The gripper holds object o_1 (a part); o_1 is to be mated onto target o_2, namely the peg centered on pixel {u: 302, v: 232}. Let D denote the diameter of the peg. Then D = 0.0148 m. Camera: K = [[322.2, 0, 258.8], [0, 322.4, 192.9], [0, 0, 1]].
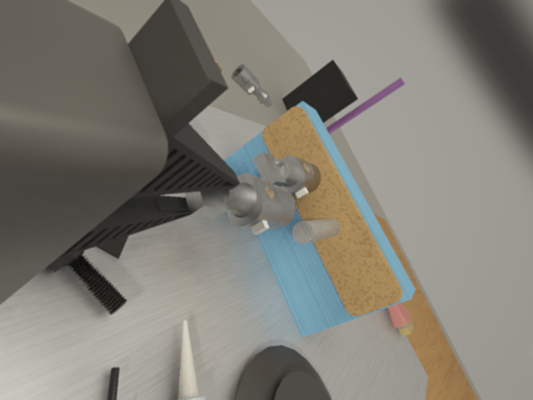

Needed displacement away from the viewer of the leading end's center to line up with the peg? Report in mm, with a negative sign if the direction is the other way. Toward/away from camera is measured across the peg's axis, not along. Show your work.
Leading end at (276, 208), peg at (302, 232)
Gap along the axis ≈ 20.1 mm
Pushed straight on, it lands at (290, 208)
Its miss has a component of 9.3 px away from the viewer
Scale that way ≈ 1.37 px/mm
Offset = 9.3 / 1.37 = 6.8 mm
So: -6.8
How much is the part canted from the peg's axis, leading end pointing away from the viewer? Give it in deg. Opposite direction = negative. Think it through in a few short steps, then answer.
Leading end at (276, 208)
50 mm back along its center line: (223, 195)
If it were straight, that would be at (228, 208)
The difference has a component of 4.7 px away from the viewer
At about 1.63 px/mm, that's 4.7 / 1.63 = 2.9 mm
Its back end leans asin(2.9 / 50) = 3° that way, so its leading end points toward the viewer
So: -3
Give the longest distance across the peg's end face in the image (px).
23 px
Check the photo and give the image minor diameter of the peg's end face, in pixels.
20 px
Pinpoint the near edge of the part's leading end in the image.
(295, 205)
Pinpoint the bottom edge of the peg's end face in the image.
(303, 243)
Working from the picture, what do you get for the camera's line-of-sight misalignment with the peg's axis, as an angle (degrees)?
24 degrees
